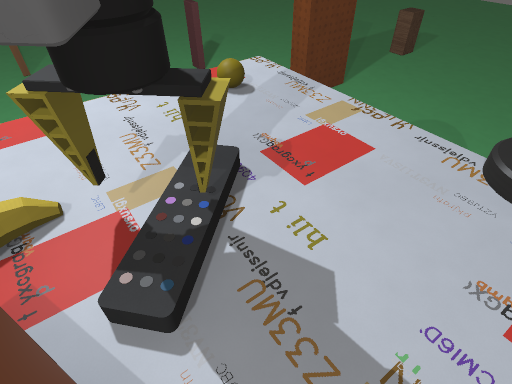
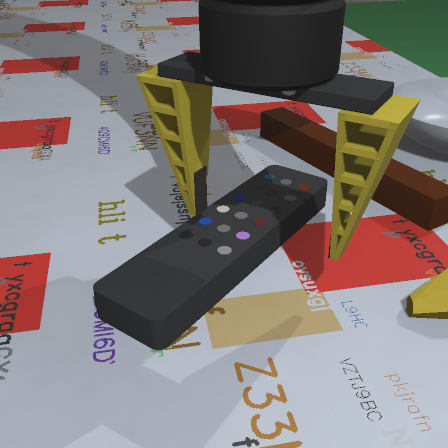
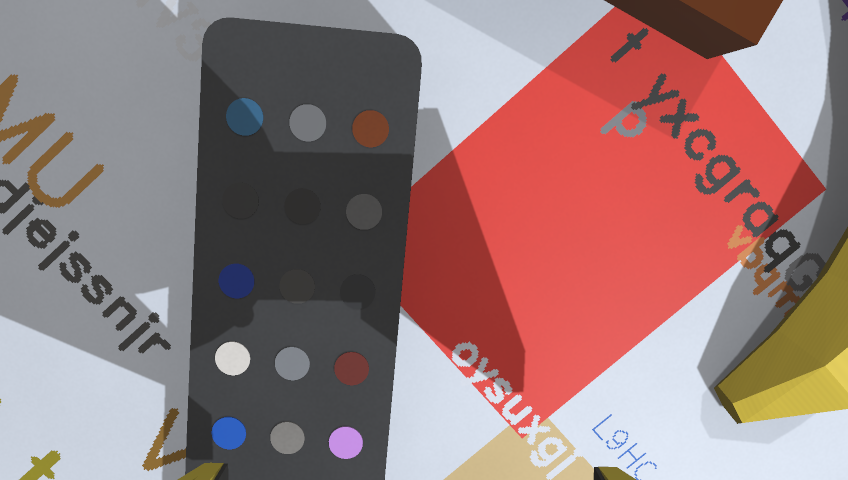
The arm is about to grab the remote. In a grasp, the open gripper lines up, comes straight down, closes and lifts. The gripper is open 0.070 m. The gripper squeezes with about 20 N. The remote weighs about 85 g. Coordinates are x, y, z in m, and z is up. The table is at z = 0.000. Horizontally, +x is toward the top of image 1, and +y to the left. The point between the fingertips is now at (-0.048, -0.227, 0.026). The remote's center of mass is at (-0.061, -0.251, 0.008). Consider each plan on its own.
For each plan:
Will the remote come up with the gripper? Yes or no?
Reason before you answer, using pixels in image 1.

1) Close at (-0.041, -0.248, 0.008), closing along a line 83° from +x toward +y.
Open fingertips: (142, 193) and (234, 199)
Their height above the table: 0.008 m
Way in: clear.
The fingers overlap it by 0.009 m from their tips.
Width at the pads: 0.040 m
Once gripped, the pads press on it head-on.
Weight: about 85 g
Center of mass: (187, 215), 0.020 m horizontally from the middle of where it's gripped
The pads can hold that.
Answer: Yes

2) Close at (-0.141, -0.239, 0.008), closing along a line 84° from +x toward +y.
Open fingertips: (74, 321) and (206, 335)
Their height above the table: 0.008 m
Way in: clear.
The fingers overlap it by 0.008 m from their tips.
They only catch its edge, so the first finger pushes it aside.
Answer: No
